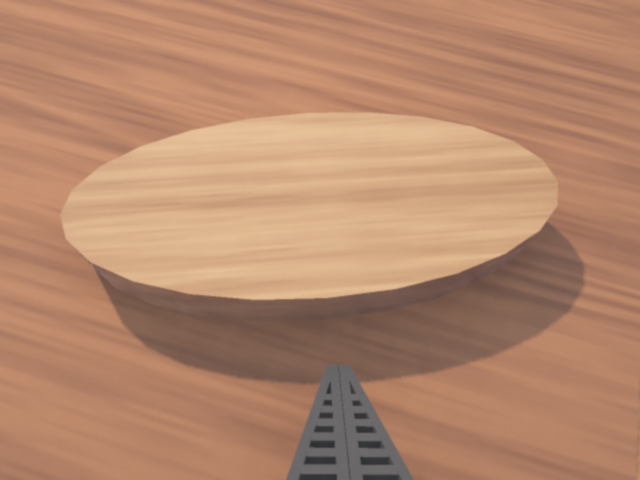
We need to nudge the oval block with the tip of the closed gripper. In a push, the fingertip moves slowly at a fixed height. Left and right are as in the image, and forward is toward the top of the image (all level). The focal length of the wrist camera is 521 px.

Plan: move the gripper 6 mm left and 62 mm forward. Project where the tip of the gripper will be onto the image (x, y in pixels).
(318, 213)

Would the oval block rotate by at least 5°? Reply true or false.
false

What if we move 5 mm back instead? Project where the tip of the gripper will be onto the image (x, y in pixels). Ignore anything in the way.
(337, 403)

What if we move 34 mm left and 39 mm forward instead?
(239, 273)

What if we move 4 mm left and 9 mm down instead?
(323, 392)

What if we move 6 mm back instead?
(336, 409)
